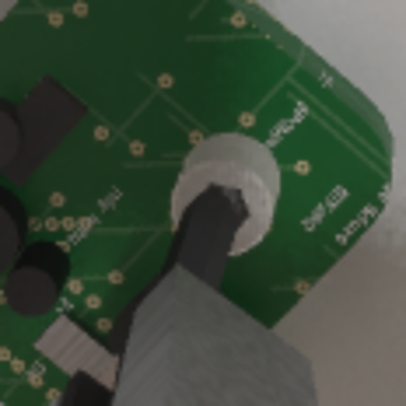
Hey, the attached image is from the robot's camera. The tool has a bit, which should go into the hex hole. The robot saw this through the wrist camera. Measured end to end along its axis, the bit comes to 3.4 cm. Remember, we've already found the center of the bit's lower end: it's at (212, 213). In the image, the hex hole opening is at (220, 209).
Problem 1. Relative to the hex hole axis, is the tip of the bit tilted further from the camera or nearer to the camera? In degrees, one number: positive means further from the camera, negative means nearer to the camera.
-8.7
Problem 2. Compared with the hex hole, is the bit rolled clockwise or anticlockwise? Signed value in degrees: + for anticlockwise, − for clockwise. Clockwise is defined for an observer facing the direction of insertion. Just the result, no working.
1.3
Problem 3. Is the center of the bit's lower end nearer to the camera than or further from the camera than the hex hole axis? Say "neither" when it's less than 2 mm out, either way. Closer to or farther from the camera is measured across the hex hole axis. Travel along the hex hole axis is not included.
neither
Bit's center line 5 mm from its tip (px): (201, 246)
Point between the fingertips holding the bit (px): (166, 385)
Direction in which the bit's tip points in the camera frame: [0.11, -0.38, 0.92]
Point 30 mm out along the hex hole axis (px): (161, 384)
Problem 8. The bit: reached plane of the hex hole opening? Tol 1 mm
Yes
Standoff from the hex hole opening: 0.4 mm
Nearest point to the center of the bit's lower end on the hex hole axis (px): (220, 211)
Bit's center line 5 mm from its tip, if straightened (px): (203, 238)
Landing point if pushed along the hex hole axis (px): (212, 211)
